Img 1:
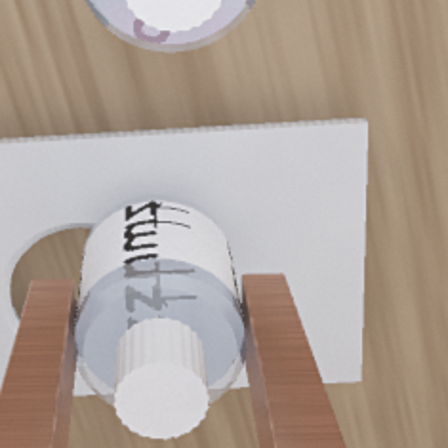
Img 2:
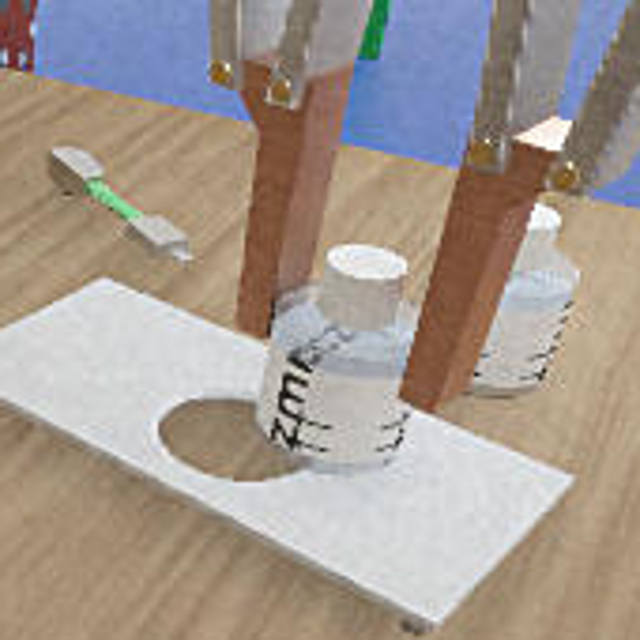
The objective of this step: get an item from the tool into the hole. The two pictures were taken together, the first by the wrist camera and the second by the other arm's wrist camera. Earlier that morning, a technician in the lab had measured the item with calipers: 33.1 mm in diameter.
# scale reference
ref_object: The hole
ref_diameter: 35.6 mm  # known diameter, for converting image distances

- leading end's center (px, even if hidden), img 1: [156, 255]
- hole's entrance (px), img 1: [85, 297]
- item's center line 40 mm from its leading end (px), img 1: [160, 380]
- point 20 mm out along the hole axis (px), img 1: [78, 355]
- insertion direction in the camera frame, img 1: [0.01, -0.32, 0.95]
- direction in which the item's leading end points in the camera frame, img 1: [0.01, -0.32, 0.95]
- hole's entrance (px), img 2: [234, 432]
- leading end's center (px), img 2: [325, 438]
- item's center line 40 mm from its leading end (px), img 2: [361, 283]
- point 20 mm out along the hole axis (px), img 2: [247, 358]
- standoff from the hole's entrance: 1 mm
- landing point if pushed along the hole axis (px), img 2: [324, 443]
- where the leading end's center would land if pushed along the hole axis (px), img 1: [156, 251]
